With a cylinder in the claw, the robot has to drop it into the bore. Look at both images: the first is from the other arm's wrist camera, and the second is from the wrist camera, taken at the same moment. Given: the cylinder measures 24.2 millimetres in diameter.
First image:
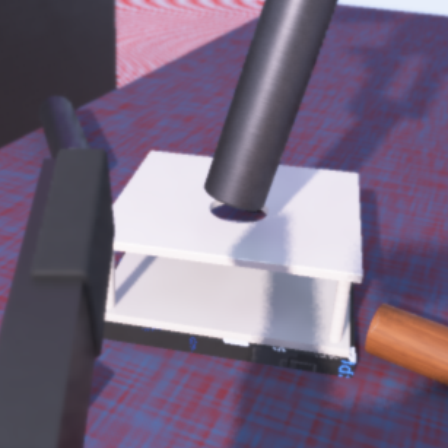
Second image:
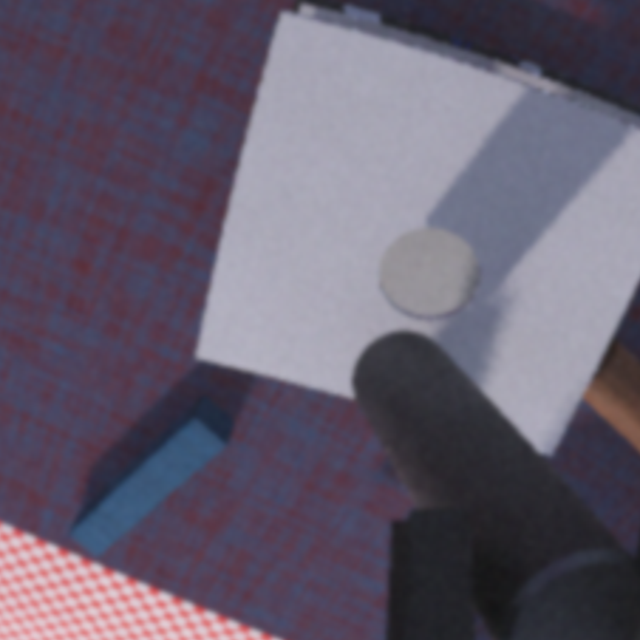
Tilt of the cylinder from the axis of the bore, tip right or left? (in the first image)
Left
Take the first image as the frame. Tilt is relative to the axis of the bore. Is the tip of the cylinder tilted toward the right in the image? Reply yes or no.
no
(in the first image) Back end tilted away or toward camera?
away
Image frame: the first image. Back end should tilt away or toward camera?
toward
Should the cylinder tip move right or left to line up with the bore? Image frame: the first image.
Right
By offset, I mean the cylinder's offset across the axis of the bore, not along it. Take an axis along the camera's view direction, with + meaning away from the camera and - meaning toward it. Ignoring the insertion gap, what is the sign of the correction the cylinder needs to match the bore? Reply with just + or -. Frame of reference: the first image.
+
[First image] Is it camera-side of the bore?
Yes.
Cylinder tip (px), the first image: (232, 199)
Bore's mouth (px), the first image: (238, 209)
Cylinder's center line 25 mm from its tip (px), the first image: (254, 137)
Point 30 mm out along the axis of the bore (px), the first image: (243, 141)
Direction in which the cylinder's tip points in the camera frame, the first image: [-0.30, 0.91, 0.29]
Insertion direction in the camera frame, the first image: [-0.03, 0.89, 0.45]
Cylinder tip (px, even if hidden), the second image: (399, 376)
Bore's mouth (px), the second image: (429, 275)
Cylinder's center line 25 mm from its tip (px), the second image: (429, 415)
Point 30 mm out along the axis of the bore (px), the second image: (429, 325)
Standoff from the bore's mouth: 15 mm
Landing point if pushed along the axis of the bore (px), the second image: (401, 349)
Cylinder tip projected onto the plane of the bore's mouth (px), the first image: (230, 233)
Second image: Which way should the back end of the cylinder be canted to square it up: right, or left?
It should be canted left.
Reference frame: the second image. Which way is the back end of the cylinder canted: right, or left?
It's canted right.
